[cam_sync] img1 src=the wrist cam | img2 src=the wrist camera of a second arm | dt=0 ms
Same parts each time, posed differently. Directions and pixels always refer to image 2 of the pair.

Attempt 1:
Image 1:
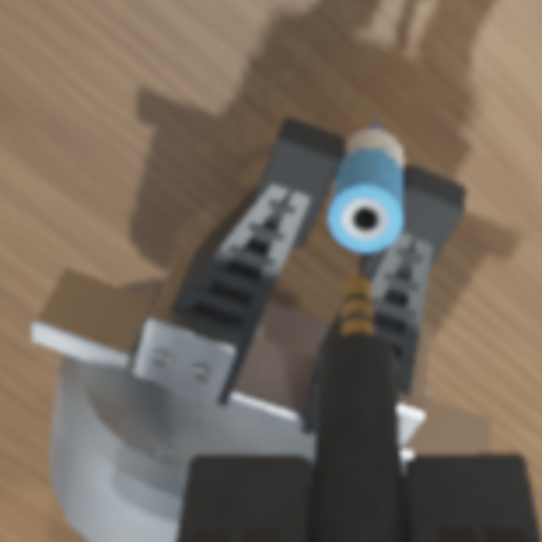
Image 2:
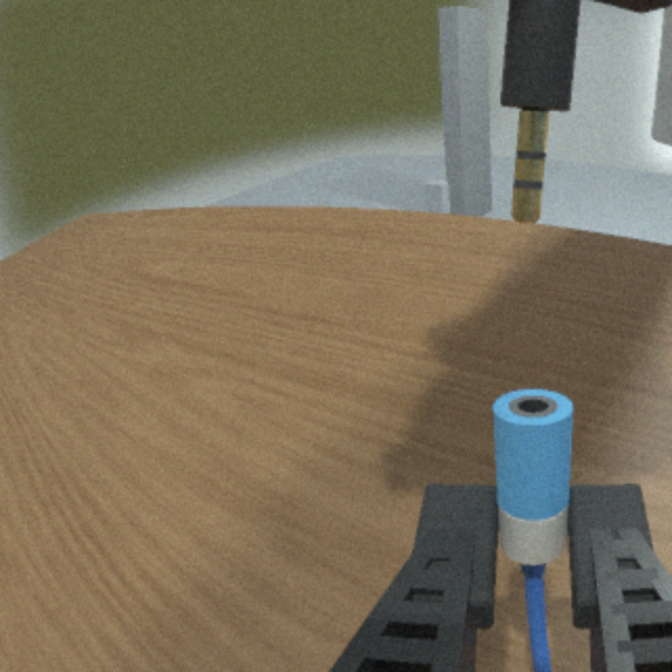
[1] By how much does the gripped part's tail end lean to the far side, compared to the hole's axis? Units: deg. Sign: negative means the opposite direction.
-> -3

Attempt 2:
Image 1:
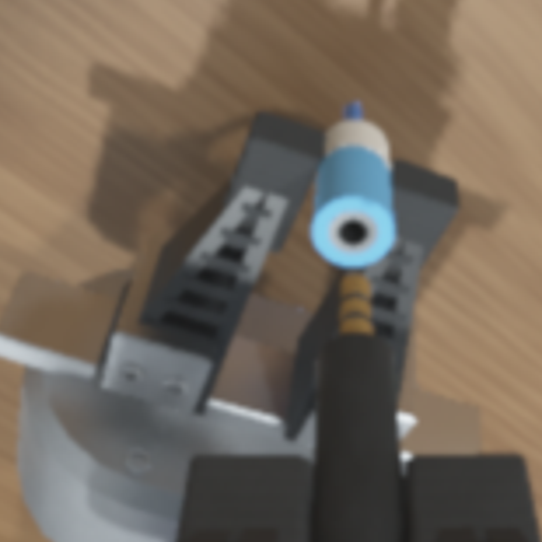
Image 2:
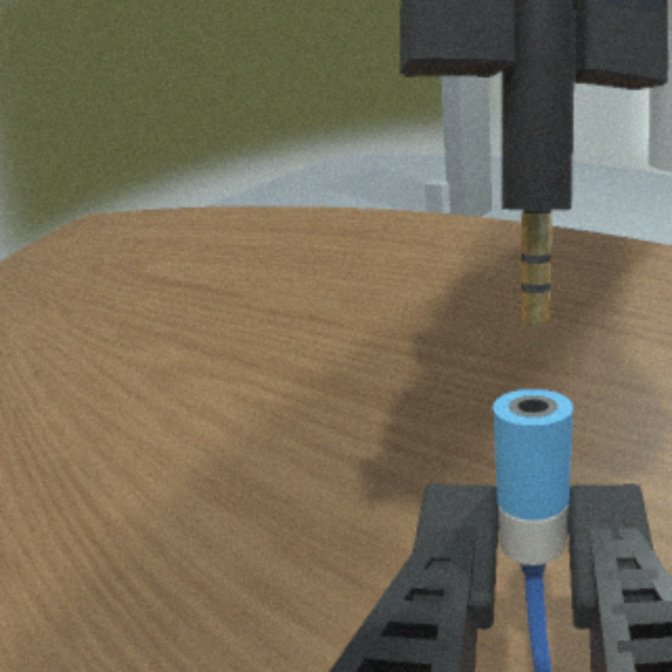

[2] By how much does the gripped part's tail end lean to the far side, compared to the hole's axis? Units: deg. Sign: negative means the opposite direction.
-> 0

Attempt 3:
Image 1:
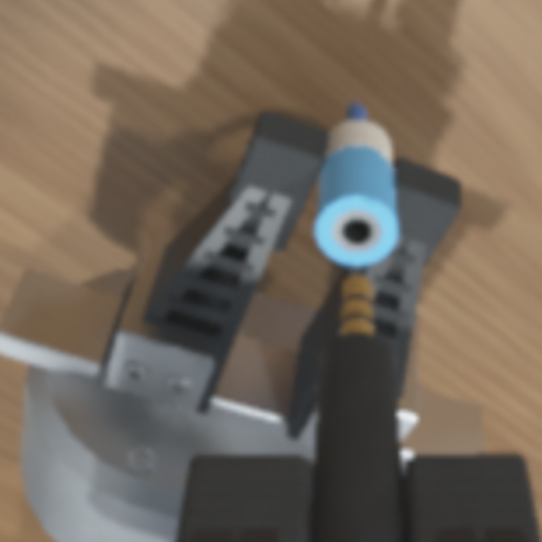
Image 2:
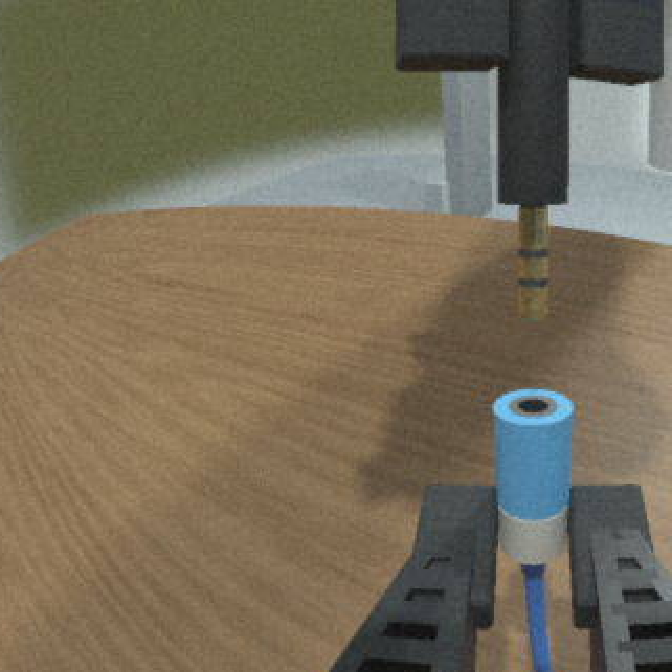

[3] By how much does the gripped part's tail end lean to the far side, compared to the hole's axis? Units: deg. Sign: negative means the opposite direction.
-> 0

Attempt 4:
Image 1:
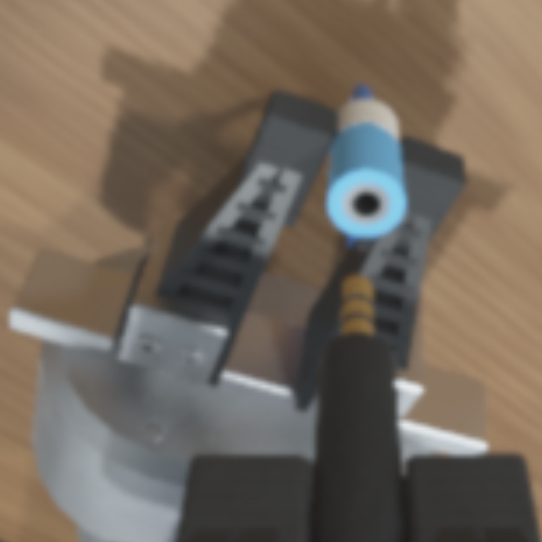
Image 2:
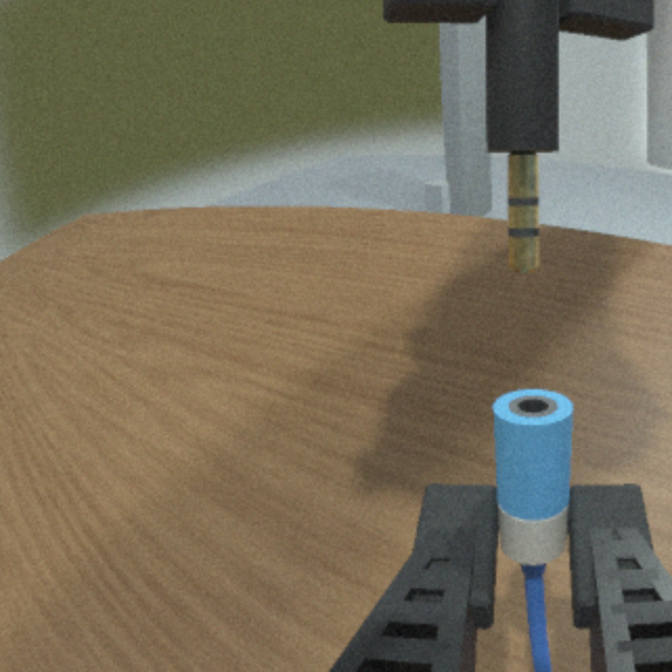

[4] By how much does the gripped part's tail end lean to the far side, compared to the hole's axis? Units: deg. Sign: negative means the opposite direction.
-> +1

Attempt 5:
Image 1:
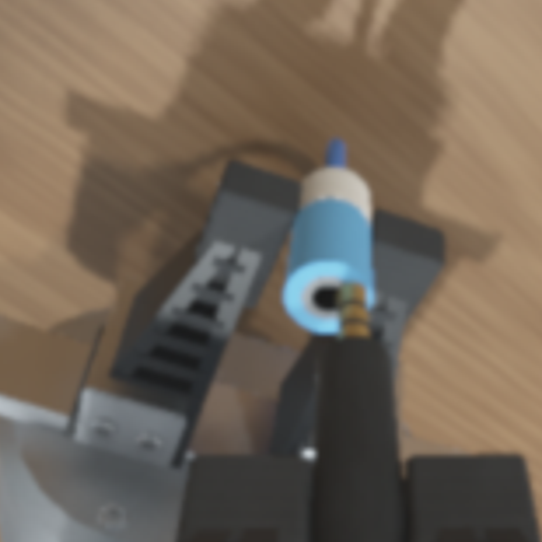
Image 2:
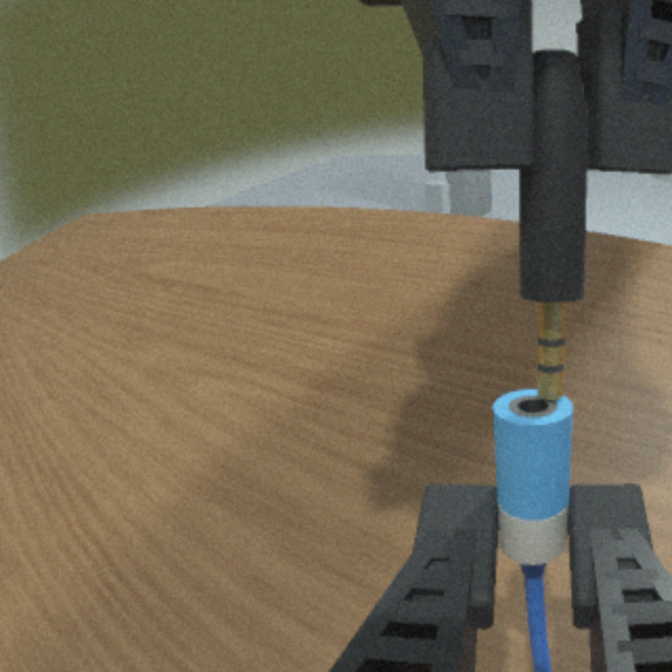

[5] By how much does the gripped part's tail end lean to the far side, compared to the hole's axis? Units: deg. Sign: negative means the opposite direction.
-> +2
